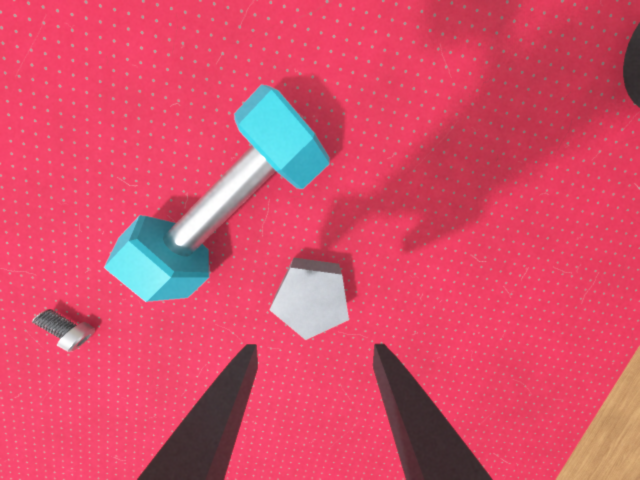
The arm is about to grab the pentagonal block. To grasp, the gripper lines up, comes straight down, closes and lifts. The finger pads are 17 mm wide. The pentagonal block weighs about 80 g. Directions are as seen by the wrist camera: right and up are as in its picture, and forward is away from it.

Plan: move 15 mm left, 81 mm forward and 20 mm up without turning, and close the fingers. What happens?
A finger hits the pentagonal block on the way in.
